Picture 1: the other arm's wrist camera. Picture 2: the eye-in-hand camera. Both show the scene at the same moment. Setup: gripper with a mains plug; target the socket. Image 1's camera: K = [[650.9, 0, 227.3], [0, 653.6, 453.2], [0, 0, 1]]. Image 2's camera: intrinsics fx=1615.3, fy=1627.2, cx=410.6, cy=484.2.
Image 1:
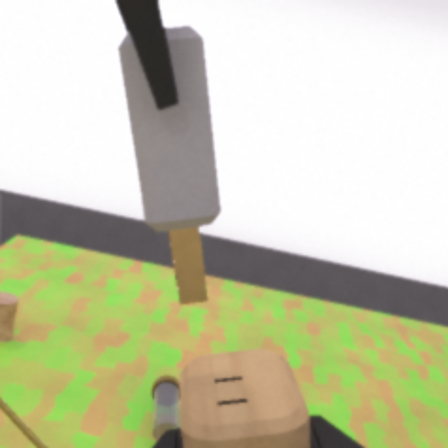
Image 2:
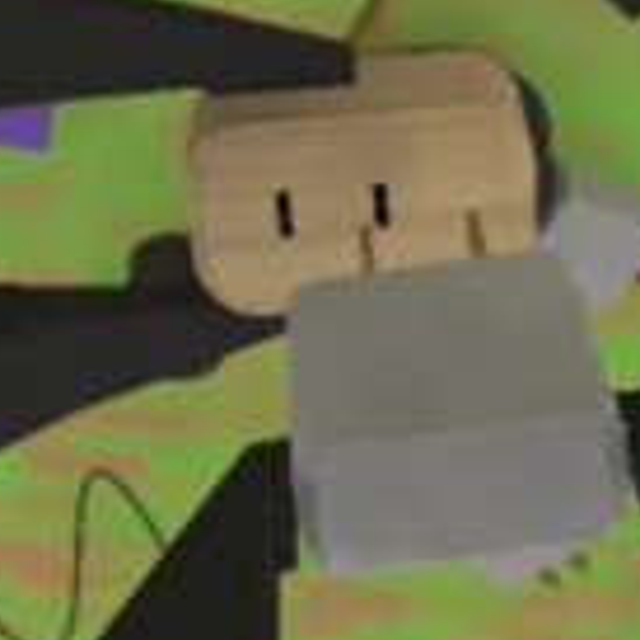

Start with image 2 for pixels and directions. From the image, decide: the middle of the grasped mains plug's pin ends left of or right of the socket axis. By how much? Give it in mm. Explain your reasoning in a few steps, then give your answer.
Leading end at [420, 239], socket at [332, 210]
Gap along the axis ≈ 20.1 mm
Pushed straight in, it lands at [409, 159]
Its miss has a component of 81.1 px right
Scale that way ≈ 7.72 px/mm
Offset = 81.1 / 7.72 = 10.5 mm
So: right, 10.5 mm
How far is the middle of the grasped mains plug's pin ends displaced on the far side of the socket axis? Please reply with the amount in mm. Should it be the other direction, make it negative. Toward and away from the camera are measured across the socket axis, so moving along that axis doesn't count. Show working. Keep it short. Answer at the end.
Image 2: leading end at [420, 239], socket at [332, 210]
Image 1: leading end at [191, 295], socket at [230, 390]
Let g be the gap along the axis, d the offset away from image 2's camera, and s the offset to the right in image 2
s ≈ 10.5 mm
In image 2 it looks 3.9 mm out along the axis: 0.49 g + 0.87 d - 0.04 s = 3.9
In image 1 it looks 22.5 mm out along the axis: 0.91 g + 0.02 d + 0.41 s = 22.5
Solving: g = 20.1 mm, d = -6.4 mm
So: -6.4
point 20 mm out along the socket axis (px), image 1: [222, 306]
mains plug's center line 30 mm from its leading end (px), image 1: [173, 152]
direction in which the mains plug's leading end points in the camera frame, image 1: [0.10, 0.87, 0.48]
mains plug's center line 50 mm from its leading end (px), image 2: [464, 504]
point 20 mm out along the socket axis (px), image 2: [337, 292]
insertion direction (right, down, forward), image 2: [-0.06, -0.63, 0.78]
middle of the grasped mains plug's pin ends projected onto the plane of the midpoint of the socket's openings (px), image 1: [201, 375]
